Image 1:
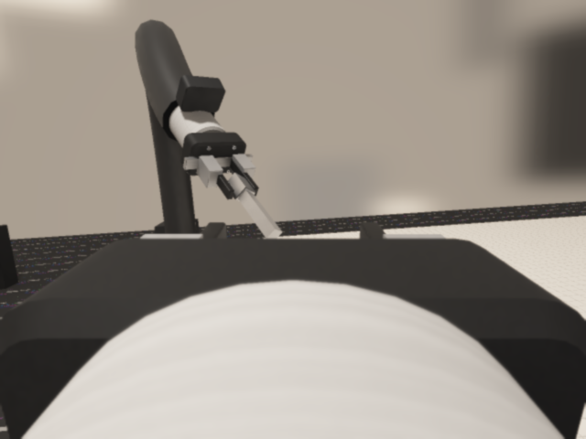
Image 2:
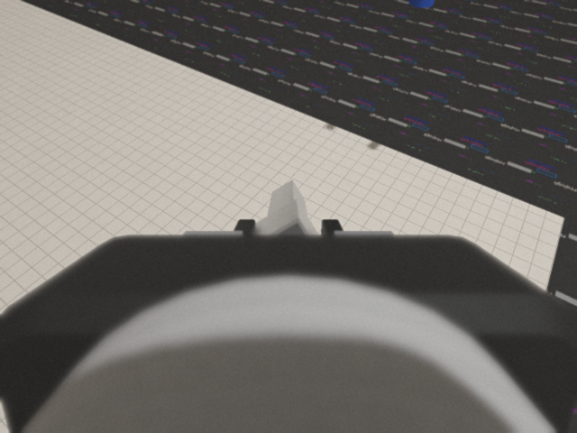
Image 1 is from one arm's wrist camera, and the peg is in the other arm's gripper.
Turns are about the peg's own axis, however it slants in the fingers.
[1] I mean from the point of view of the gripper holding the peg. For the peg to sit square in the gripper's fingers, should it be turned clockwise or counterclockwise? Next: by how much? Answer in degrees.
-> Clockwise, 31.5 deg
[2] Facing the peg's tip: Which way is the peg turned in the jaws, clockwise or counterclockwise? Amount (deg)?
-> Clockwise, 31.5 deg
